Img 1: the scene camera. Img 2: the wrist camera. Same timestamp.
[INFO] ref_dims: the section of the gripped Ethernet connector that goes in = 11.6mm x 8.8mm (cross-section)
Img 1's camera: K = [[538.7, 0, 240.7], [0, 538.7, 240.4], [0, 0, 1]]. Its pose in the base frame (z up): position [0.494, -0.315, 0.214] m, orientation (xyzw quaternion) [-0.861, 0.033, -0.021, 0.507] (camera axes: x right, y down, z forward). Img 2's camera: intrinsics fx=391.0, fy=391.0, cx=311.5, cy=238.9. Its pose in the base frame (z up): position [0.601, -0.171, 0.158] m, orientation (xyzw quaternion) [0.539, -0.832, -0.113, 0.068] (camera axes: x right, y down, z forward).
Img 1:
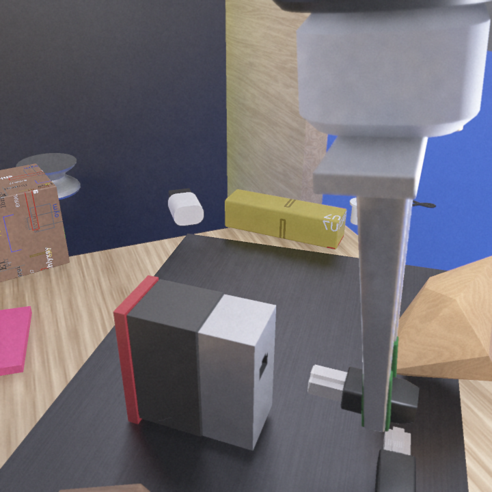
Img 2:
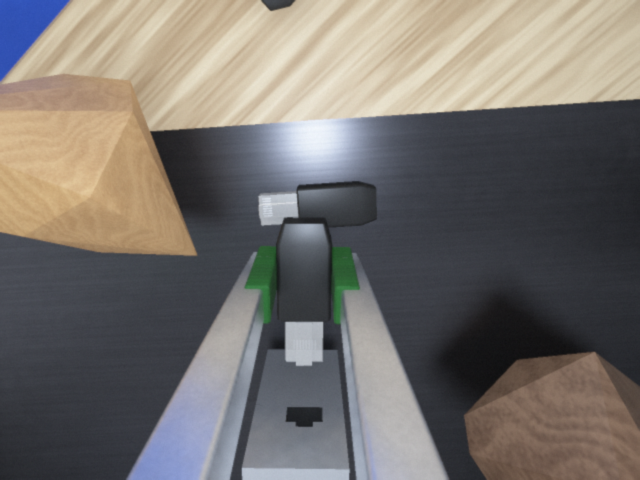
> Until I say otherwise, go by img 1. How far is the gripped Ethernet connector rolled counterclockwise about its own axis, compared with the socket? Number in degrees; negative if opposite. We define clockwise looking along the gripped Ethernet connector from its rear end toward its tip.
0
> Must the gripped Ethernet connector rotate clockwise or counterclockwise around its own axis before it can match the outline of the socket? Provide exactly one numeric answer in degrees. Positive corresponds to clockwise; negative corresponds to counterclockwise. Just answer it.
0
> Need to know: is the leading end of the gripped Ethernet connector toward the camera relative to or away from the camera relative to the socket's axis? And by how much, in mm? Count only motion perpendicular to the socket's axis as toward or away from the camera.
0.2 mm away
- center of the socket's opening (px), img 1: (263, 366)
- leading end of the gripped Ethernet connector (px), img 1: (310, 378)
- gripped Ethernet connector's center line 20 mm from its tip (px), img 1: (356, 389)
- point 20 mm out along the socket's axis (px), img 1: (306, 377)
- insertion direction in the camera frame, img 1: [-0.94, -0.17, 0.30]
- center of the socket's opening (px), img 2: (304, 414)
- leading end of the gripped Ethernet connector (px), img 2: (304, 356)
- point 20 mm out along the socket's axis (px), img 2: (304, 362)
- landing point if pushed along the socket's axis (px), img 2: (304, 413)
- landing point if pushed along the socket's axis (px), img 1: (263, 366)
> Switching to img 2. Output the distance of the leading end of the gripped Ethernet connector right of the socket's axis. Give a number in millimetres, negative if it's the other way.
-0.1
